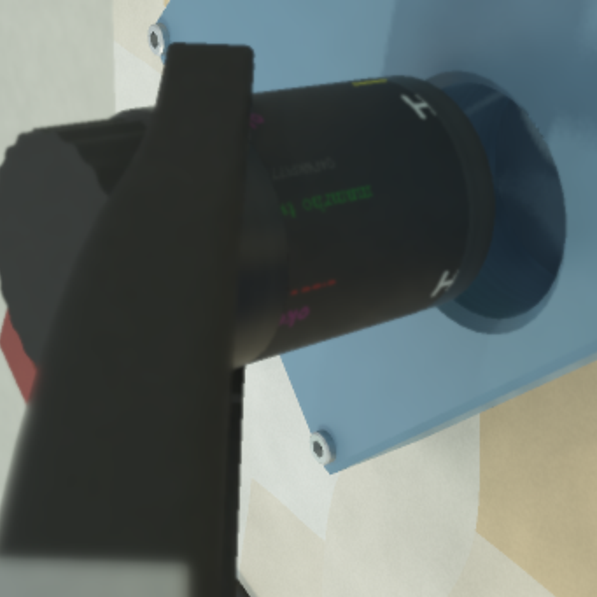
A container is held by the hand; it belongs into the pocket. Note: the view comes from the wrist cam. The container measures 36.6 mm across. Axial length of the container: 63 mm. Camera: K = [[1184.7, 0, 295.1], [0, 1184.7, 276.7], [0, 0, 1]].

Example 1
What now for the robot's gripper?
Tilt the container's rear end 7 deg farther from the camera, pivoting on its leading end. Move the container 4 mm down in the image and 5 mm closer to the camera. Then slide it straight in.
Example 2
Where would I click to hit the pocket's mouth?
[467, 205]
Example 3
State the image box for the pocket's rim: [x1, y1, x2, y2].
[391, 85, 556, 321]
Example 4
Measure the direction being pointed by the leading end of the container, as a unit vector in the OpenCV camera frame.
[0.76, -0.19, 0.62]
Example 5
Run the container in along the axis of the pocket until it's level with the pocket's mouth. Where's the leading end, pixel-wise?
[440, 184]
